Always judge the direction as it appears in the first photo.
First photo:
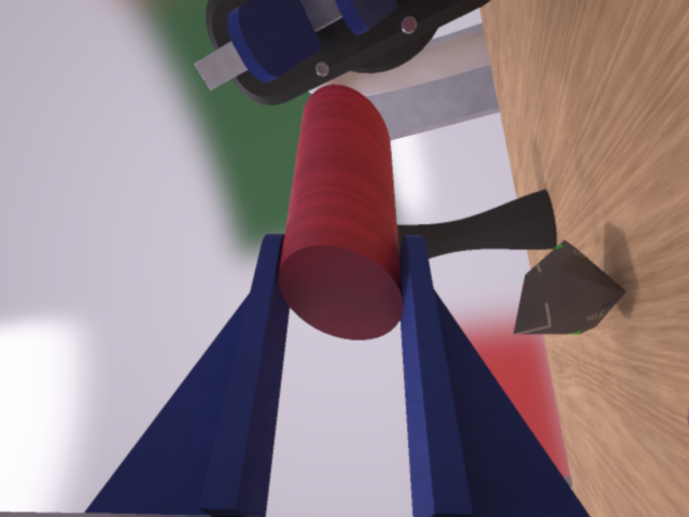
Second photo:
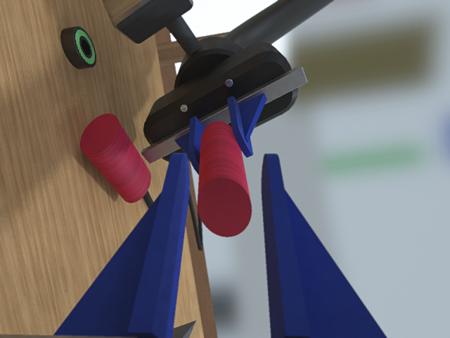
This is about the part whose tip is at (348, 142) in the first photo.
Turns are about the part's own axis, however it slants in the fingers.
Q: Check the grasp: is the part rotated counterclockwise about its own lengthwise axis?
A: Yes
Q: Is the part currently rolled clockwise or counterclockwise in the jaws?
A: Counterclockwise
